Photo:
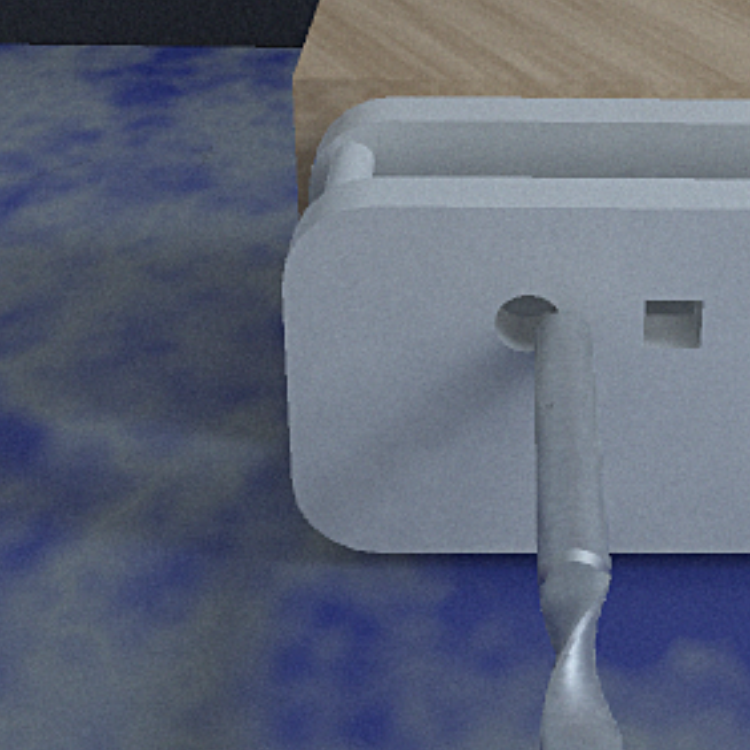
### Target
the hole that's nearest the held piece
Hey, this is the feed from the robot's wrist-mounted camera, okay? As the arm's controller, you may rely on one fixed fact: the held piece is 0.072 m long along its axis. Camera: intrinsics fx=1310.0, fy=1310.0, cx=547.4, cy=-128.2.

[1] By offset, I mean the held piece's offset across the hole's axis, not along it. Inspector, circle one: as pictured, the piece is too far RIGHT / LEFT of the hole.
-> Right

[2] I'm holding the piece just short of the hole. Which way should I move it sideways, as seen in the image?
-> Left.
